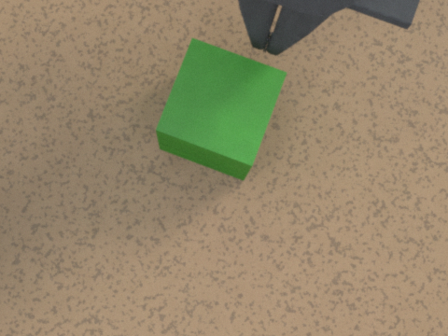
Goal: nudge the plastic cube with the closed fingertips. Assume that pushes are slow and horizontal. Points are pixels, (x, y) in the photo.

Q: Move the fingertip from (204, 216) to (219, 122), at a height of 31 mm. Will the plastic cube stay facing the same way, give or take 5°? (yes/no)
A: yes
